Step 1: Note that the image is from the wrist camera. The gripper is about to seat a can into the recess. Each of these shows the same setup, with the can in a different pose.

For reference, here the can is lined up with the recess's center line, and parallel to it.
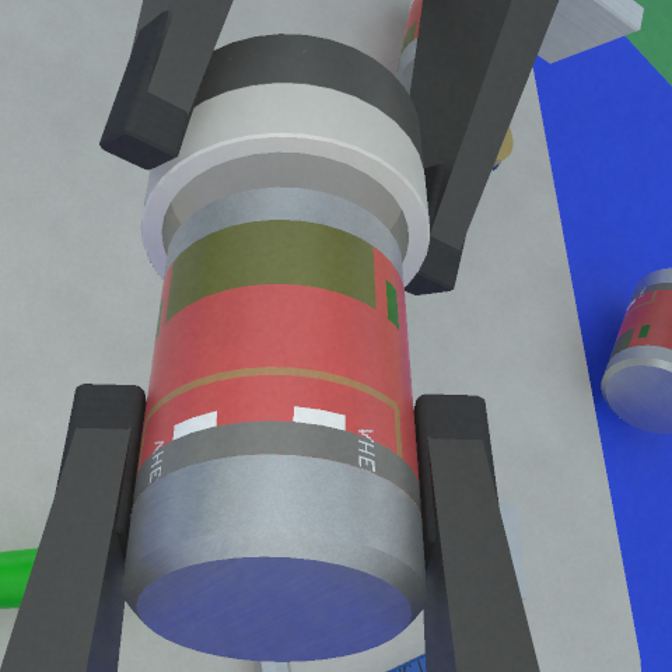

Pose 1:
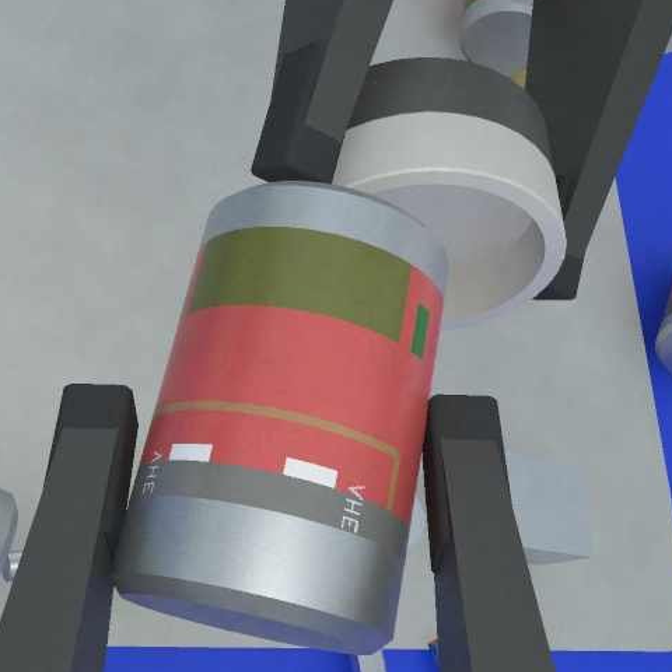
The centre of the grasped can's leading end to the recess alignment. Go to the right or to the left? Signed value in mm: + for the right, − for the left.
14.7

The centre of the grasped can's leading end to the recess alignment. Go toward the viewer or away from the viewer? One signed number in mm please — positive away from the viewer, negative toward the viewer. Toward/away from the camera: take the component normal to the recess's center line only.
14.9

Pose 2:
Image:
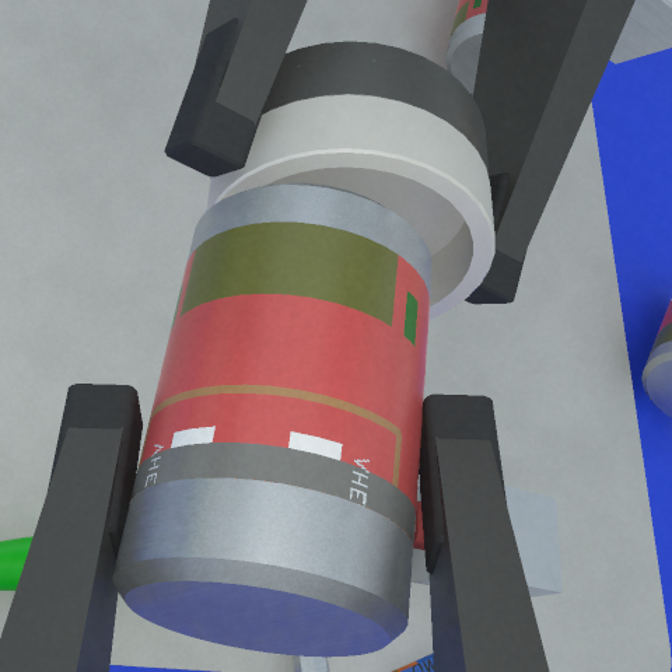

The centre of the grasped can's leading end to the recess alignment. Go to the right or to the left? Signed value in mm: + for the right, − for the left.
5.4

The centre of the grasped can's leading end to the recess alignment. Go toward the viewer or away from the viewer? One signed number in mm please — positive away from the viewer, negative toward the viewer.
3.6

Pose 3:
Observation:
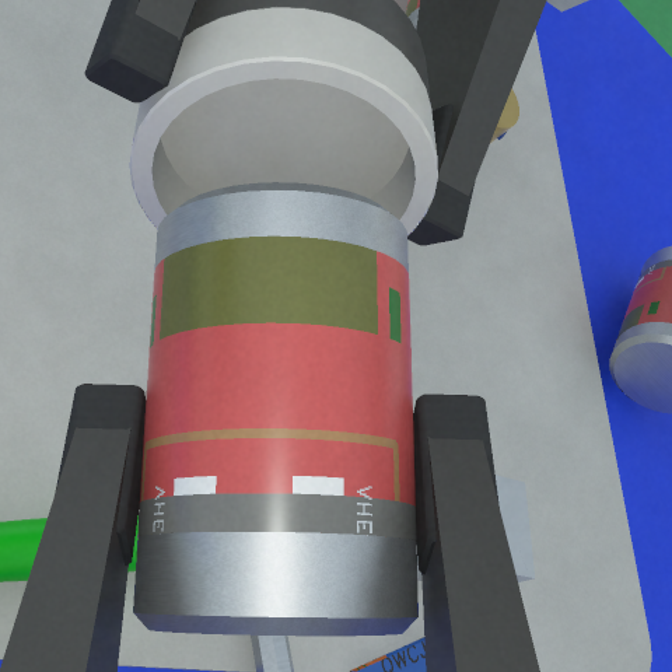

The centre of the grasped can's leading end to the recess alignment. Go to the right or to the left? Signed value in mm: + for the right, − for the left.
-0.1

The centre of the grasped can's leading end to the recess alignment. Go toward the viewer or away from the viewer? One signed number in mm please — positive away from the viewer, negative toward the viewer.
-3.0

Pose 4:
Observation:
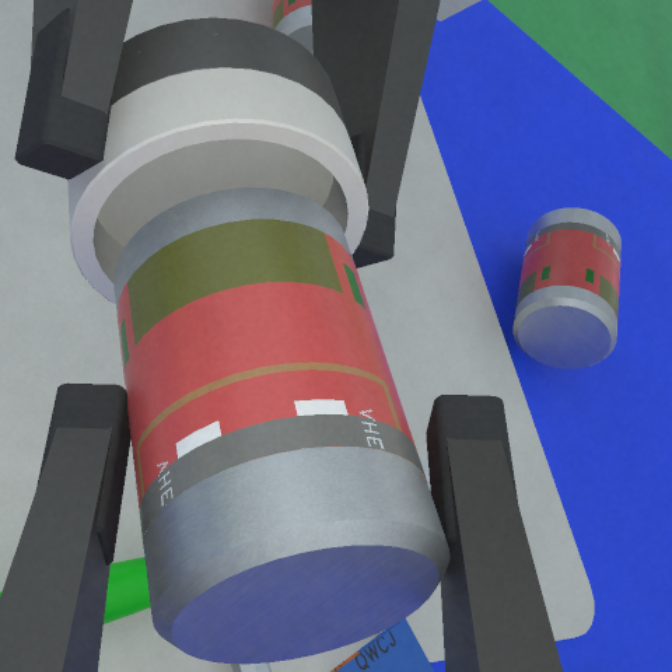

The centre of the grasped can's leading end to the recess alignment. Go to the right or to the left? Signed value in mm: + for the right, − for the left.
-0.4

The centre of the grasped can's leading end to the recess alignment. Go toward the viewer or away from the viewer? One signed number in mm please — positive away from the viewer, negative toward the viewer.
-4.9
